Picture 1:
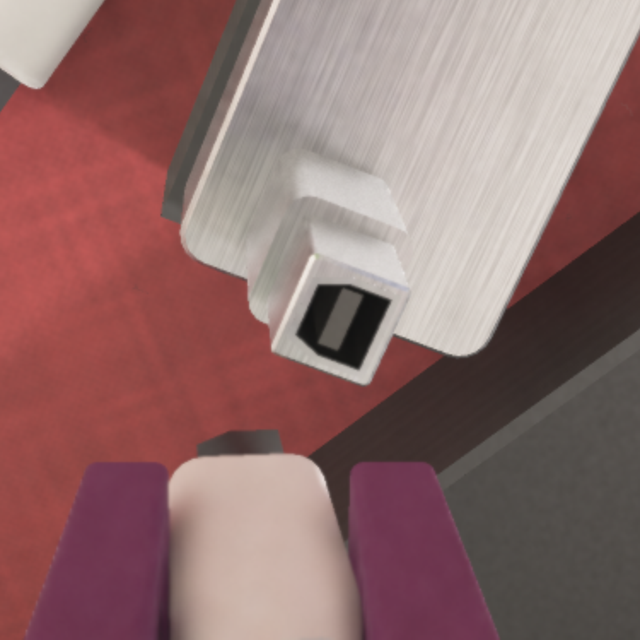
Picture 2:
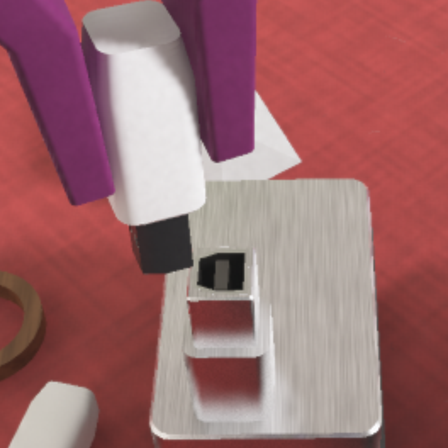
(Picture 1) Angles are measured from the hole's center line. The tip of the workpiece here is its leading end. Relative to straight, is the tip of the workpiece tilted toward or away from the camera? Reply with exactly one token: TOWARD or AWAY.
AWAY

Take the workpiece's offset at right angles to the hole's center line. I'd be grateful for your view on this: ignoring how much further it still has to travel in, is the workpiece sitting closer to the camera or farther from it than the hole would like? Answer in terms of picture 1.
farther

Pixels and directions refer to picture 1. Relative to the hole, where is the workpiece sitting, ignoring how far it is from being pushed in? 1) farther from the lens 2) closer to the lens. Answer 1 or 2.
1

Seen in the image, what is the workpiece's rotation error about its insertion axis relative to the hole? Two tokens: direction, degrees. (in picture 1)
anticlockwise 22

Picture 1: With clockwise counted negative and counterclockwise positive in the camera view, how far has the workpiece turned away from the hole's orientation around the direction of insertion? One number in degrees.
+22°

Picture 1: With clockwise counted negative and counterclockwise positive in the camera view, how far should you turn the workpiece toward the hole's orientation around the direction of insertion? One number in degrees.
-22°

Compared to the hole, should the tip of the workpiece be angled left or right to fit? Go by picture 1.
Right.

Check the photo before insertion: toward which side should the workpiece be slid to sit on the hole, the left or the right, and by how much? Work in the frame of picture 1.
The right, 11.4 mm

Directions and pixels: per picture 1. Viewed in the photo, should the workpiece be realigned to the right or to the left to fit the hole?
Right
